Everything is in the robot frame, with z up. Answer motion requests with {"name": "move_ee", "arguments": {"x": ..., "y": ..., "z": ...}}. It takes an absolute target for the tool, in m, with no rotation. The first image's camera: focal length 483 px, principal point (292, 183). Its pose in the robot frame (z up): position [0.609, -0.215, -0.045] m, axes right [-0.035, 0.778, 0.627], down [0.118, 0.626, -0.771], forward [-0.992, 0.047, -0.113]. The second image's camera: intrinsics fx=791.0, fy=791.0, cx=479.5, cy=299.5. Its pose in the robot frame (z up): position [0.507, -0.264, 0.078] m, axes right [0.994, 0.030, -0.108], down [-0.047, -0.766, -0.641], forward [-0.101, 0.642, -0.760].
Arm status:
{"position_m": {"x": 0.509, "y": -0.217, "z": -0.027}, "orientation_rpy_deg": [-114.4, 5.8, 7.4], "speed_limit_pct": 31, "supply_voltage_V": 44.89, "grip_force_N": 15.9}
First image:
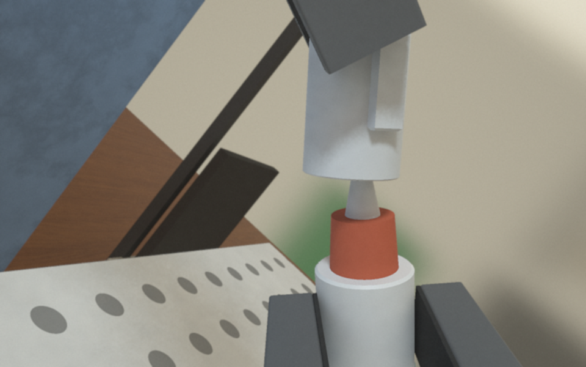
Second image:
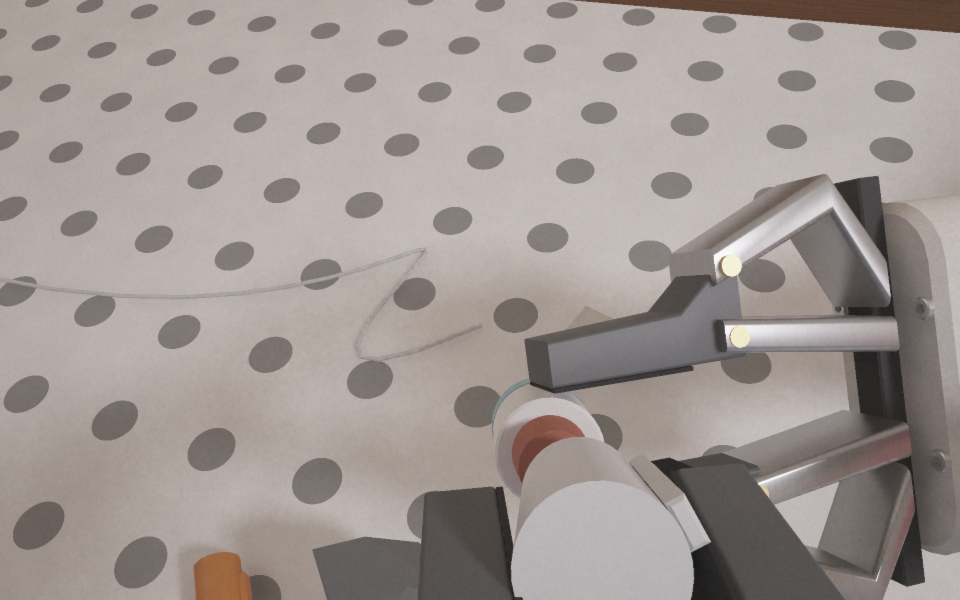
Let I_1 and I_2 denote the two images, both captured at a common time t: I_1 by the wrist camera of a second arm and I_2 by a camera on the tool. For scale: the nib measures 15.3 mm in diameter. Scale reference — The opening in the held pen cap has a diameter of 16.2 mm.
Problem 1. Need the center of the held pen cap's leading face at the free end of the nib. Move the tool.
{"name": "move_ee", "arguments": {"x": 0.506, "y": -0.214, "z": -0.026}}
